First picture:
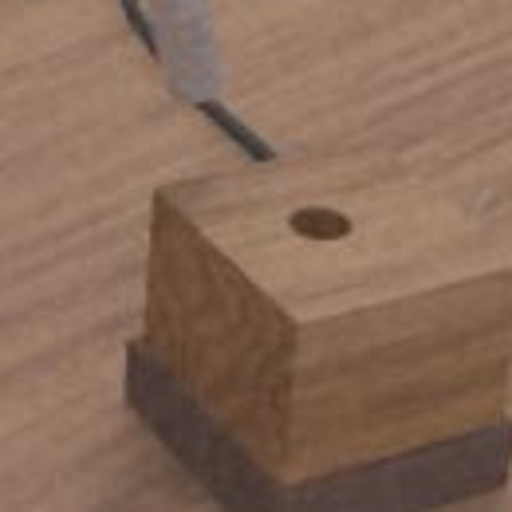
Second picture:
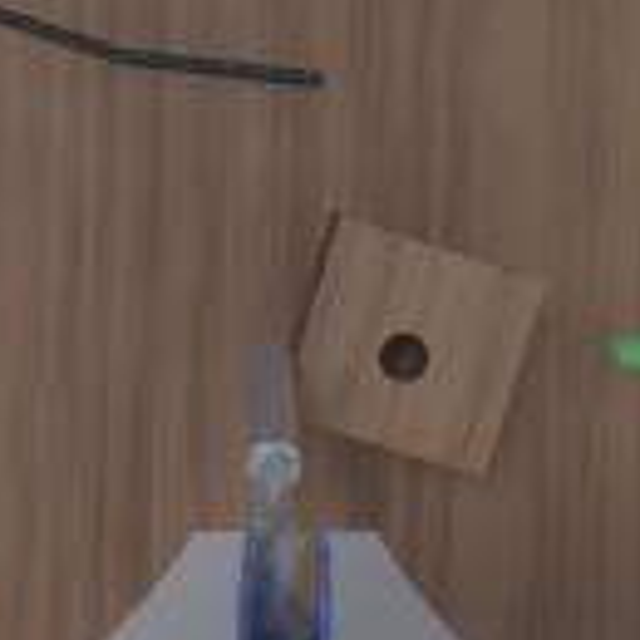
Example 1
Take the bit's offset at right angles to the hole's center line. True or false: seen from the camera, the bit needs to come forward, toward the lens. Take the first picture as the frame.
True
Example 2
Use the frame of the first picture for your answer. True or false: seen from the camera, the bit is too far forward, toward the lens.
False
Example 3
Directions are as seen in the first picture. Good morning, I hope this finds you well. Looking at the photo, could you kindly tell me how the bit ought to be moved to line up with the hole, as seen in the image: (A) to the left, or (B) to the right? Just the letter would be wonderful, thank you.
B
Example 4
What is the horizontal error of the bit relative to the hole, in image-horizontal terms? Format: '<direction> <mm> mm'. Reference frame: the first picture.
left 16.4 mm
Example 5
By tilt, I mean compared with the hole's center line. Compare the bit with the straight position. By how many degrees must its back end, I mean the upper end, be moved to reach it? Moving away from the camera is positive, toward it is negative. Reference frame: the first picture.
+18°
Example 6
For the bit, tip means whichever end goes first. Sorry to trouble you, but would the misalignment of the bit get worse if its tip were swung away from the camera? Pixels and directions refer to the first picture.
Yes
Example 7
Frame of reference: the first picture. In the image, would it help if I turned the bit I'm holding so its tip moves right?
No
